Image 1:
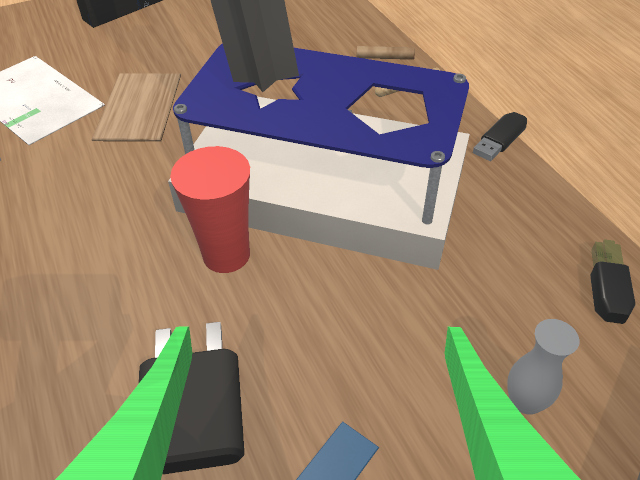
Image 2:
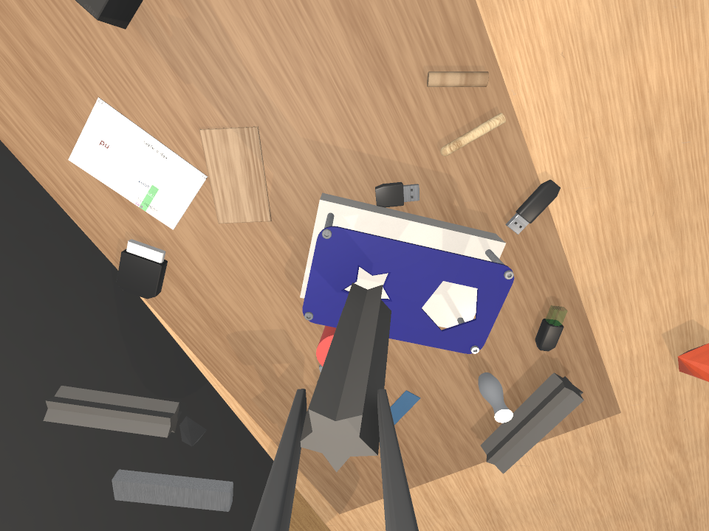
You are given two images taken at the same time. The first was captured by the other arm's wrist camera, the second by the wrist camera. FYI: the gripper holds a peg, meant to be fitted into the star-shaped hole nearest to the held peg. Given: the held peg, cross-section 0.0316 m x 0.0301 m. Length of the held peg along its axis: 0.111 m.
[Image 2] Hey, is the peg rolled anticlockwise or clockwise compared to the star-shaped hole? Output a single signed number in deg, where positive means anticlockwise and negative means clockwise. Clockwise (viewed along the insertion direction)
+13

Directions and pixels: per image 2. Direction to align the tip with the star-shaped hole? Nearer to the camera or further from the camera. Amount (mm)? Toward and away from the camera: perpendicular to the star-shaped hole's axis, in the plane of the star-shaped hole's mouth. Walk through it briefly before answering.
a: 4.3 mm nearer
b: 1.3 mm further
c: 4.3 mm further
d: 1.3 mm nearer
Image 2: tip at [367, 302], star-shaped hole at [368, 288]
Image 1: tip at [267, 73], star-shaped hole at [272, 87]
Let g be the gap along the axis, d the offset away from image 2's camera, and s the offset to the right in image 2
s ≈ -1.6 mm
In image 2 it looks 8.7 mm out along the axis: 0.46 g + 0.89 d + 0.01 s = 8.7
In image 1 it looks 6.6 mm out along the axis: 0.83 g - 0.56 d - 0.05 s = 6.6
Solving: g = 10.7 mm, d = 4.3 mm
Final answer: a

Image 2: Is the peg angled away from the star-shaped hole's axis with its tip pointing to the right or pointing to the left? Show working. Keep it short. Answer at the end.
Tip at [367, 302]
50 mm back along its center line: [357, 346]
If it were straight, that would be at [370, 349]
The difference has a component of 12.9 px to the left
At about 1.91 px/mm, that's 12.9 / 1.91 = 6.8 mm
Its back end leans asin(6.8 / 50) = 8° that way, so its tip points to the right
Final answer: Right

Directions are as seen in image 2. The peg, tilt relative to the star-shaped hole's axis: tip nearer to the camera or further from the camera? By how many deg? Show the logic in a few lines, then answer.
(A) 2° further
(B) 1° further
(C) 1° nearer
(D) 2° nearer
If it were straight, the peg would be seen about 30° from end-on
It's seen about 28° from end-on
Its back end leans 30 - 28 = 2° nearer to the camera, so its tip points further from the camera
Final answer: A
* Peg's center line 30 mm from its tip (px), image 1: [253, 12]
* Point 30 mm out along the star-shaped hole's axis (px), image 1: [268, 30]
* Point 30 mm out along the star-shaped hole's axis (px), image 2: [370, 312]
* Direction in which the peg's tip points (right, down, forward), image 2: [0.14, -0.37, 0.92]
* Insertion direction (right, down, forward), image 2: [0.00, -0.40, 0.91]
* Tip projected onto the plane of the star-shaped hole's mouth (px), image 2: [366, 294]
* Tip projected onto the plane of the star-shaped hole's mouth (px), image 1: [269, 92]

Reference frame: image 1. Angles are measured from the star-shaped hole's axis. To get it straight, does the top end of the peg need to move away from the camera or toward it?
Toward

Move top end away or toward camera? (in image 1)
toward
